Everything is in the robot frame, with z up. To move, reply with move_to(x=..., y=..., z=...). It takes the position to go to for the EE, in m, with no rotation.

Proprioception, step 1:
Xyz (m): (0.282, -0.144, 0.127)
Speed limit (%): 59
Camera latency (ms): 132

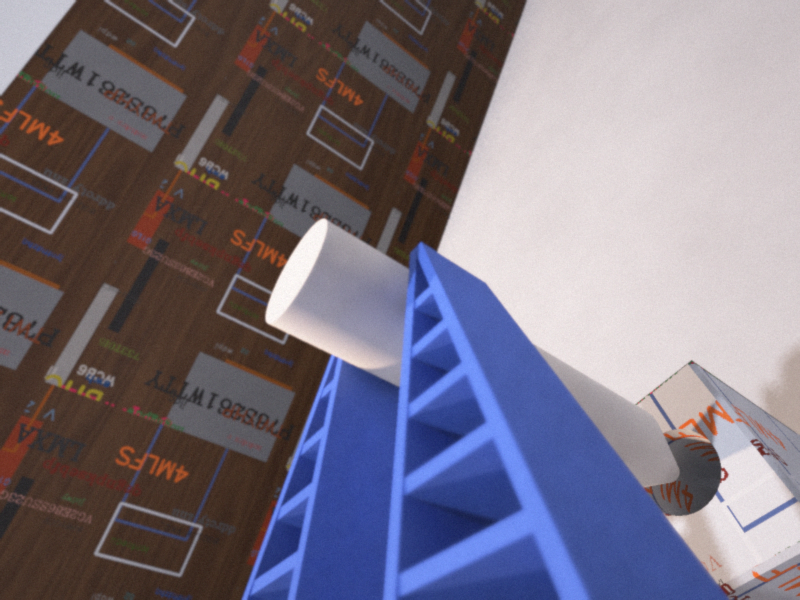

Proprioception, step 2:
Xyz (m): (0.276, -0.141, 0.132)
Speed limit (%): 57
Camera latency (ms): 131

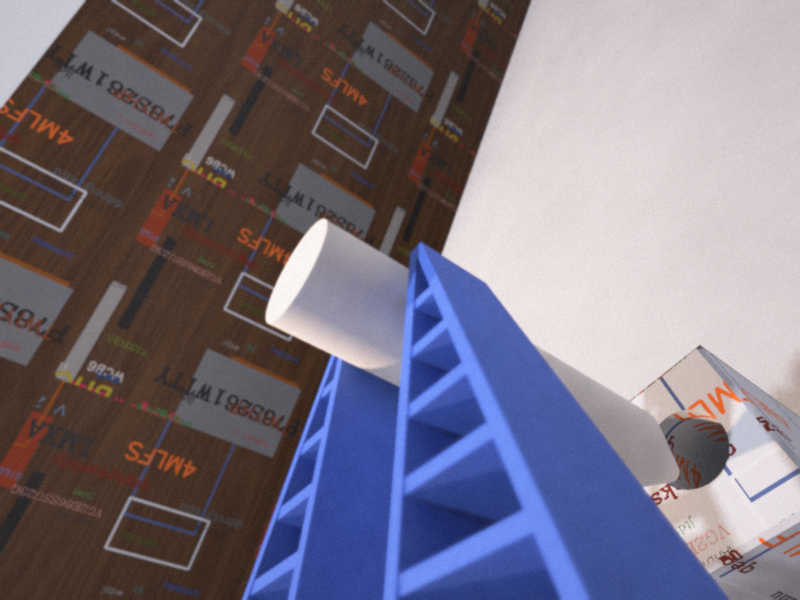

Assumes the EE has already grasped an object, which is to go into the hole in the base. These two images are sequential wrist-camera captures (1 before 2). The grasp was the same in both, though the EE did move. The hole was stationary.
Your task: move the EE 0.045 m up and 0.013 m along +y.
move_to(x=0.276, y=-0.128, z=0.177)
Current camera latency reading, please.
131 ms
